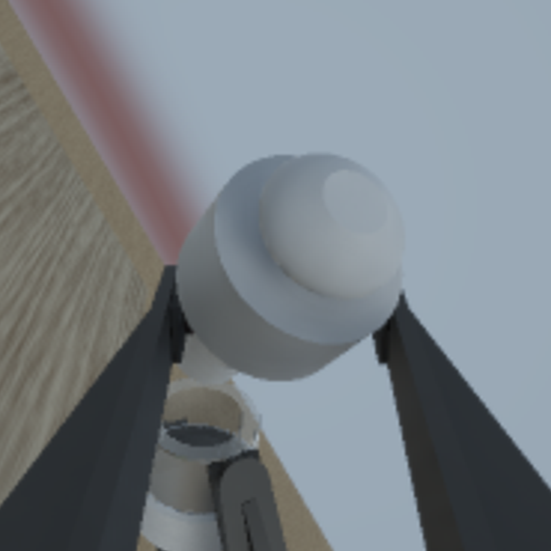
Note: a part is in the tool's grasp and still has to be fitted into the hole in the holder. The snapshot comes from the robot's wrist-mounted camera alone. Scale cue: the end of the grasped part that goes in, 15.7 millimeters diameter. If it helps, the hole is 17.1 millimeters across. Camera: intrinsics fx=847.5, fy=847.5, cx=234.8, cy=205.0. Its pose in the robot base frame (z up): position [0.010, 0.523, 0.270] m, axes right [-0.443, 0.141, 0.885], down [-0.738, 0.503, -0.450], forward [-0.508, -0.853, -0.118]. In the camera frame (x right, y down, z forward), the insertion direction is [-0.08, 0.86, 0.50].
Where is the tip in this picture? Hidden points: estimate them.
(206, 347)

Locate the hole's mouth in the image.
(201, 415)

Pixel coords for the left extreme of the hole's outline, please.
(159, 412)

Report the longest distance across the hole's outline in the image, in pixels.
83 px

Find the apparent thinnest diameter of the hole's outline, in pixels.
59 px

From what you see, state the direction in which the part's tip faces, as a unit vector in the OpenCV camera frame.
[-0.38, 0.48, 0.79]

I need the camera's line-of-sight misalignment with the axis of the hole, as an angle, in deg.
46°

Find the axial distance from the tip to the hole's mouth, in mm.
14.6 mm

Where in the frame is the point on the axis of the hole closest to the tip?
(206, 360)

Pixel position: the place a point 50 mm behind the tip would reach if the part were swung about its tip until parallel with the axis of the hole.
(225, 118)

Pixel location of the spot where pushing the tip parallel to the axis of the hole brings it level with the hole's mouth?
(201, 402)

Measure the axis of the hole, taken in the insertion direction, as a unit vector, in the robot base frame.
[-0.85, 0.00, -0.52]

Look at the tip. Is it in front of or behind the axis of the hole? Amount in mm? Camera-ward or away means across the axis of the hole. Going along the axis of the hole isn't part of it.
Behind, 3.8 mm

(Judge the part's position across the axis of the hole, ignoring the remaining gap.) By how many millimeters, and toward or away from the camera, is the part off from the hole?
3.8 mm away from the camera.

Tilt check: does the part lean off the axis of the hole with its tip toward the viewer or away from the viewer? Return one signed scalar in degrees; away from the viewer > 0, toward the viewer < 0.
27

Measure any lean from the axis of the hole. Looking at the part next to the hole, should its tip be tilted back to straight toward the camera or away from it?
Its tip should be tilted back toward the camera.

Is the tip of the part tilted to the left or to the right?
The tip is tilted to the left.

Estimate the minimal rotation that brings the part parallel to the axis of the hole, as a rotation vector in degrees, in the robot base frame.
[15, 15, -25]
